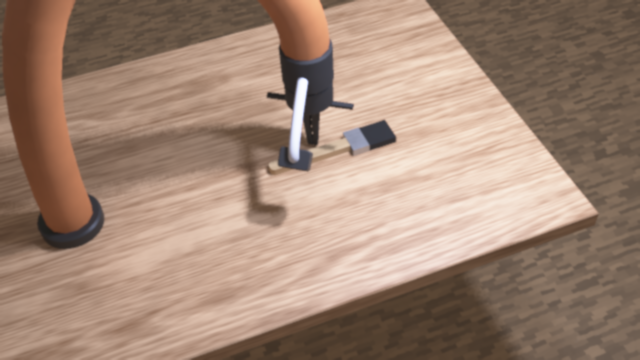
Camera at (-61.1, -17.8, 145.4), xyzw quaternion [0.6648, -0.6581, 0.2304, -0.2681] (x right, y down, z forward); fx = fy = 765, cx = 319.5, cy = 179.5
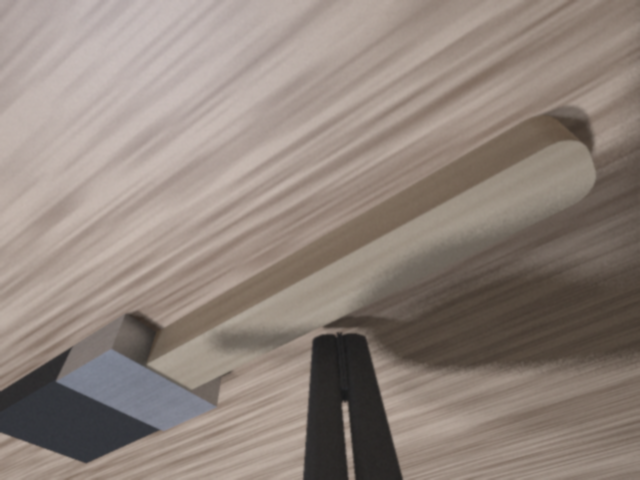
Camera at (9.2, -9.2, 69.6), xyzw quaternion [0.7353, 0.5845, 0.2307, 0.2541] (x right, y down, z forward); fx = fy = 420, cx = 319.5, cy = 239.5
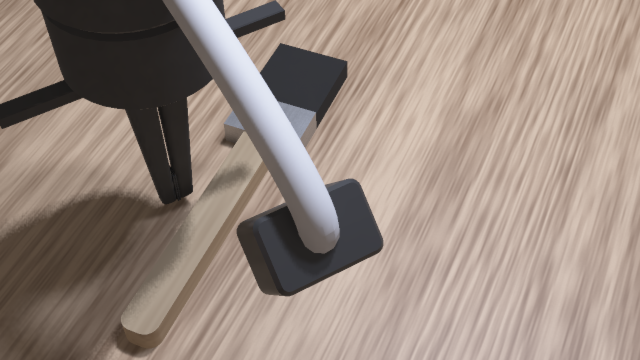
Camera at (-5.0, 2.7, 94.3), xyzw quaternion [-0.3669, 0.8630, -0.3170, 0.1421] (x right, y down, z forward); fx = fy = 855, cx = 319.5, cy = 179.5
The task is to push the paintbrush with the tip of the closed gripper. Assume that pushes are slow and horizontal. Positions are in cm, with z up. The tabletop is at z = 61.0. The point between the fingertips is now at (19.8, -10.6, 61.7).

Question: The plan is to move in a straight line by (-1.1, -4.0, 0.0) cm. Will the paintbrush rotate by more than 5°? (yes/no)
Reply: yes
